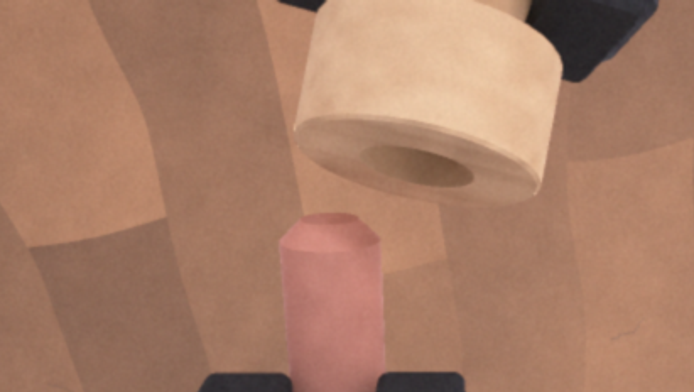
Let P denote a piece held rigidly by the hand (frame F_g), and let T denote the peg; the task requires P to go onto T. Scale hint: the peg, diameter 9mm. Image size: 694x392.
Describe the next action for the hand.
Swing the piece's rear end 13° left and 26° towards the camera, pivoting on its leading end. Move the piece 0.0076 m left and 0.0041 m away from the camera. Then slide it straight on.
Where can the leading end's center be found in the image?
(417, 167)
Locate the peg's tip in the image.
(329, 218)
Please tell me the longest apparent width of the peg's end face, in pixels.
59
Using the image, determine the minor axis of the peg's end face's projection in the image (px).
12
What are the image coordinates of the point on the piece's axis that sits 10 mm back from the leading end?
(439, 50)
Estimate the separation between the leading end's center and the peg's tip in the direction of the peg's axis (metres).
0.0049
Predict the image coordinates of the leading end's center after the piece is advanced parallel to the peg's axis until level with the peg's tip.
(418, 226)
